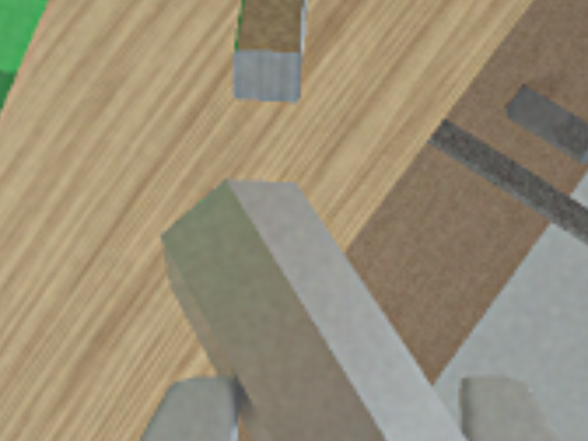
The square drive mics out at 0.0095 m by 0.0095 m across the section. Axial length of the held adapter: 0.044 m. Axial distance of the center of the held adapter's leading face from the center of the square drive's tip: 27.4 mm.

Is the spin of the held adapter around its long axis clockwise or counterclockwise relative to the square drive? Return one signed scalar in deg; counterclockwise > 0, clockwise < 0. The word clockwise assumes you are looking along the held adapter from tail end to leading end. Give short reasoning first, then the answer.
Across its leading end, its midline runs from (164, 261) to (296, 209)
Matched to the square drive, that would run from (164, 257) to (296, 212)
So it's rolled about 4° counterclockwise
=> 4

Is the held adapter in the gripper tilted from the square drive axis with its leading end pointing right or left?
left

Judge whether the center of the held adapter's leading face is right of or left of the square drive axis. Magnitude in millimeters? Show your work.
Leading end at (231, 234), square drive at (267, 76)
Gap along the axis ≈ 27.4 mm
Pushed straight on, it lands at (249, 88)
Its miss has a component of 16.5 px left
Scale that way ≈ 7.1 px/mm
Offset = 16.5 / 7.1 = 2.3 mm
=> left, 2.3 mm

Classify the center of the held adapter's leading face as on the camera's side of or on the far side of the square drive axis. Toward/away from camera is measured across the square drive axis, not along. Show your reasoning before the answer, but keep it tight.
Leading end at (231, 234), square drive at (267, 76)
Gap along the axis ≈ 27.4 mm
Pushed straight on, it lands at (249, 88)
Its miss has a component of 13.4 px away from the camera
Scale that way ≈ 5.17 px/mm
Offset = 13.4 / 5.17 = 2.6 mm
=> far side

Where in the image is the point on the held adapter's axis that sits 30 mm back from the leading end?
(339, 415)

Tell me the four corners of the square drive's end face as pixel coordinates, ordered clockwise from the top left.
(233, 49), (302, 53), (299, 102), (233, 99)

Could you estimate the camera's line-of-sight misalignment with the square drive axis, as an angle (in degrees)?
42°

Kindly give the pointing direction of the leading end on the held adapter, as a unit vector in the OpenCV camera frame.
[-0.46, -0.77, 0.44]

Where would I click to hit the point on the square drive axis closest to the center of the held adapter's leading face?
(251, 223)
